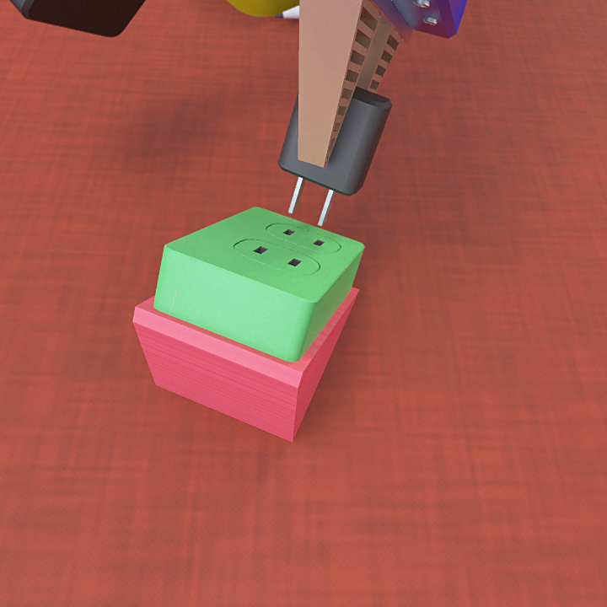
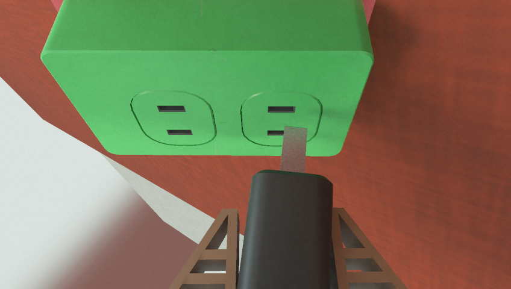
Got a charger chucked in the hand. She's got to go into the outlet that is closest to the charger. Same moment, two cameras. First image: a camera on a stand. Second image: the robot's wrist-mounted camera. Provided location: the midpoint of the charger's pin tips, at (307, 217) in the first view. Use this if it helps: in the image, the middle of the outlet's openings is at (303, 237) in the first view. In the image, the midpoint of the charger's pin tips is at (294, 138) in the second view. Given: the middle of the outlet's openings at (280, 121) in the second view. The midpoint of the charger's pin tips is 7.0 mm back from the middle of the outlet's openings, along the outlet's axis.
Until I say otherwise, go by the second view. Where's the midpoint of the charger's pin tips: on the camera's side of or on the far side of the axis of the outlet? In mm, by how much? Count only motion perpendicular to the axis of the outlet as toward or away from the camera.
camera's side, 1.5 mm
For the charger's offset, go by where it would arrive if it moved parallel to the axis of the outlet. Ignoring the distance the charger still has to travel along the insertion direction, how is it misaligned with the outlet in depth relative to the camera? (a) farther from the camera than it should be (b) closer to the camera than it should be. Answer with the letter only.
b
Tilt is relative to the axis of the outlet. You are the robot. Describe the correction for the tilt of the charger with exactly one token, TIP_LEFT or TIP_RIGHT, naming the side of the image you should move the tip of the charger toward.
TIP_LEFT
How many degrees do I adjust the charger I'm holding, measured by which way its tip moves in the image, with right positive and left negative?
-6°
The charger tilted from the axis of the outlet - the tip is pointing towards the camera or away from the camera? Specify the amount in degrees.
towards, 3 degrees
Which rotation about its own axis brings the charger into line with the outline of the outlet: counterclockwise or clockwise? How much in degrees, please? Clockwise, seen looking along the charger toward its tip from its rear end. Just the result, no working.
0 degrees
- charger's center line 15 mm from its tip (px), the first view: (318, 182)
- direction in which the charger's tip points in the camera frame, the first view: [-0.29, 0.83, 0.48]
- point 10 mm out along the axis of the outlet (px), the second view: (281, 150)
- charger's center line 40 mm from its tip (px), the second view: (282, 283)
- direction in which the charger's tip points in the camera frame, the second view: [0.12, -0.89, 0.45]
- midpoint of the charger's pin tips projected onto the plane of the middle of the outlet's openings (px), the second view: (293, 118)
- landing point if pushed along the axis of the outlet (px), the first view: (302, 234)
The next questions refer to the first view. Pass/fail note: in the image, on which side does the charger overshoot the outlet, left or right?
Left
